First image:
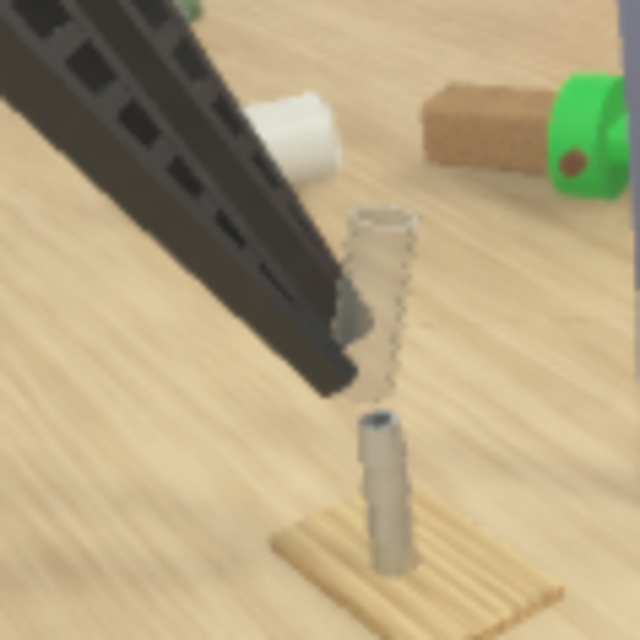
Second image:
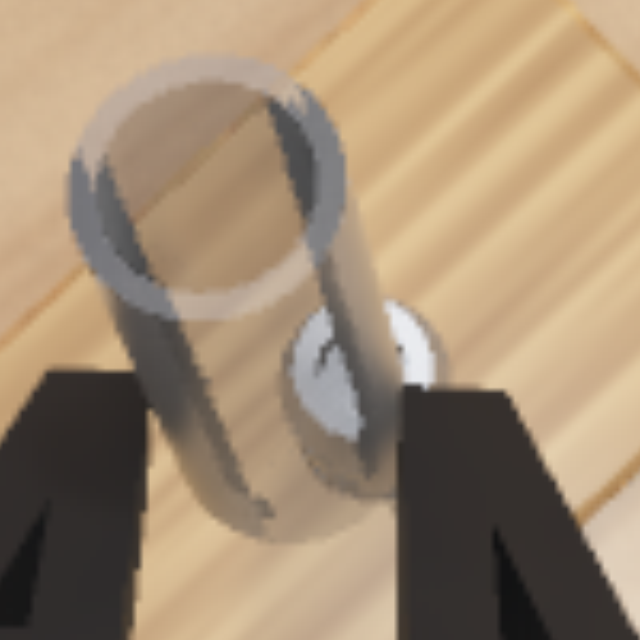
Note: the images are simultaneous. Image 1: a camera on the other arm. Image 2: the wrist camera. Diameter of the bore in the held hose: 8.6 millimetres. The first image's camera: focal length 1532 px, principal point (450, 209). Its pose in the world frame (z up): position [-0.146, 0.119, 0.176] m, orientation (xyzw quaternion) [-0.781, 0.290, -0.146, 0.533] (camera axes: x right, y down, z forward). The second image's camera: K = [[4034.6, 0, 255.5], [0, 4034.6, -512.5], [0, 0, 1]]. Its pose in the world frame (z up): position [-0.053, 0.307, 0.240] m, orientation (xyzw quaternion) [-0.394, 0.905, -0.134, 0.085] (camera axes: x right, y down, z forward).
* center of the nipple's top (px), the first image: (378, 419)
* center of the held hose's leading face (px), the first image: (360, 387)
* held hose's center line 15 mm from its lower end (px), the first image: (372, 301)
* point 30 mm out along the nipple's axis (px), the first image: (358, 246)
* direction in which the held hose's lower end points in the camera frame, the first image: [-0.15, 0.93, 0.33]
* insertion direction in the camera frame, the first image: [0.08, 0.92, 0.39]
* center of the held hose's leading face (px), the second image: (293, 425)
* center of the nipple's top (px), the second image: (362, 367)
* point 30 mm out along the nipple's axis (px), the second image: (343, 287)
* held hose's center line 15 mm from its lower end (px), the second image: (252, 311)
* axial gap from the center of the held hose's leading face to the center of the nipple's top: 4.1 mm
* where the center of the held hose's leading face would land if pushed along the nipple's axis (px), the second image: (297, 433)
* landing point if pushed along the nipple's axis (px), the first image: (362, 410)
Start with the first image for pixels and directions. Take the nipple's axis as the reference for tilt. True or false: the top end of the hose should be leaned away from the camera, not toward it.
False
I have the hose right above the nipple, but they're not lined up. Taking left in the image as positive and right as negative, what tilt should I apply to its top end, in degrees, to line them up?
13.3°
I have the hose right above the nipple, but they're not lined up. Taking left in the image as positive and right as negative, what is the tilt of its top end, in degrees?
-13.3°
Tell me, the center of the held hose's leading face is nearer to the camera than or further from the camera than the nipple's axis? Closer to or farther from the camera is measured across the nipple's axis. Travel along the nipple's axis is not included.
further
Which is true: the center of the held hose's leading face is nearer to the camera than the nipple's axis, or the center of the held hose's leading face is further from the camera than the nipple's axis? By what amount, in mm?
3.5 mm further
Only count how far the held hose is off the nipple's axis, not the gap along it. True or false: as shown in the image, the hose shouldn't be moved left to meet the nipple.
True
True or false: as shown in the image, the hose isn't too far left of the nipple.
False
